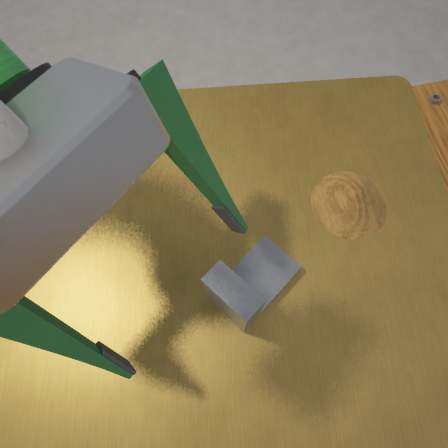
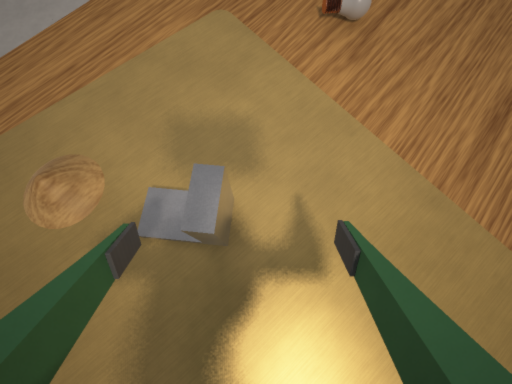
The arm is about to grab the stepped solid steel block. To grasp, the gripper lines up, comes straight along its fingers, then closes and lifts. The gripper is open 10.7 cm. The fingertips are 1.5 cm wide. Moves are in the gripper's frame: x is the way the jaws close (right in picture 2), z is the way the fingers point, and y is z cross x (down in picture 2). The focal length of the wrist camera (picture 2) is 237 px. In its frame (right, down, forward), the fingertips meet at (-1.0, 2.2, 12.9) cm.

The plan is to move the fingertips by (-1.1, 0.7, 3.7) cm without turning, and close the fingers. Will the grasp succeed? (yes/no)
yes

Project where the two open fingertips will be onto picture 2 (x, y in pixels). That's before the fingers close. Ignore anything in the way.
(148, 209) and (302, 208)

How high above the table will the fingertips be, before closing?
3.7 cm
